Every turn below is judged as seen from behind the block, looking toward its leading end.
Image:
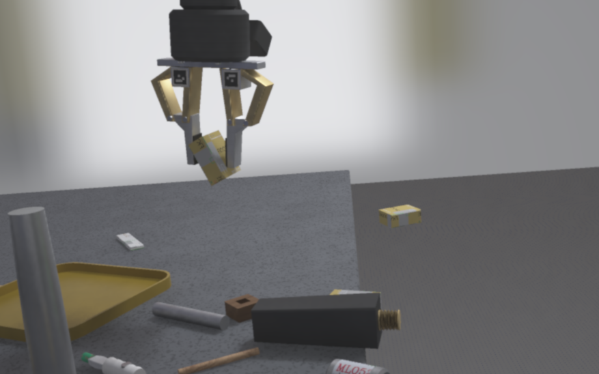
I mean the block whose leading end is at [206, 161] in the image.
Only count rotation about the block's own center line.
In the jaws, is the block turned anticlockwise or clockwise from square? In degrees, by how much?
Clockwise, 30.9°
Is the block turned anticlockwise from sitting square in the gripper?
No
